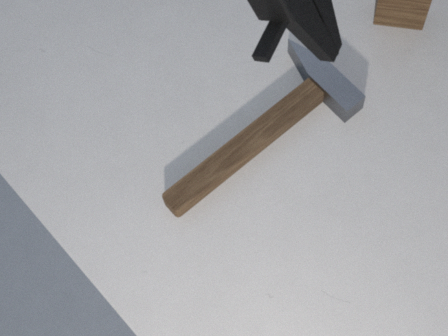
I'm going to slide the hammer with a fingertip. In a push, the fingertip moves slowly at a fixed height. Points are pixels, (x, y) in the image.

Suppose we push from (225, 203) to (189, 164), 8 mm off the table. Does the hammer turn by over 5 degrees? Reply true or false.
true
